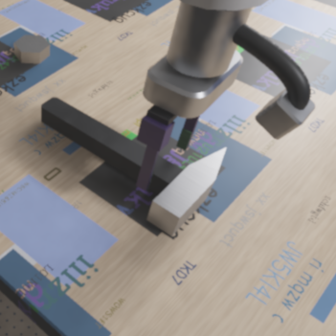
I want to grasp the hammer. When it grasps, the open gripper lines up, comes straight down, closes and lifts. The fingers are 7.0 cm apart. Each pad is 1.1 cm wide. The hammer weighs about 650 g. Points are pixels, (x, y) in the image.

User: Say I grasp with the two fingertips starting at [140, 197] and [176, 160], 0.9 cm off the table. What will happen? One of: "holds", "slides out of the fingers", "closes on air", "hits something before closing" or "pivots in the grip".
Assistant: holds
